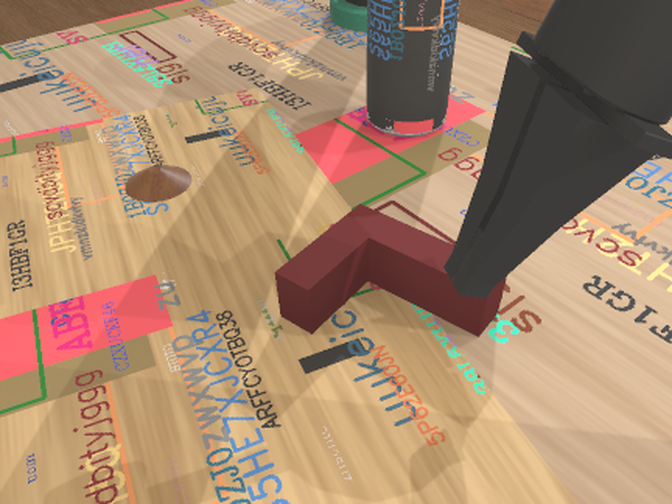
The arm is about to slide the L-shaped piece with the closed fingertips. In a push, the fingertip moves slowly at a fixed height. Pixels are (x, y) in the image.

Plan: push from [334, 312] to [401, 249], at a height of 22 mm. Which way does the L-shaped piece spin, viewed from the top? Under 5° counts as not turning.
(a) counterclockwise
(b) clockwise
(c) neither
c
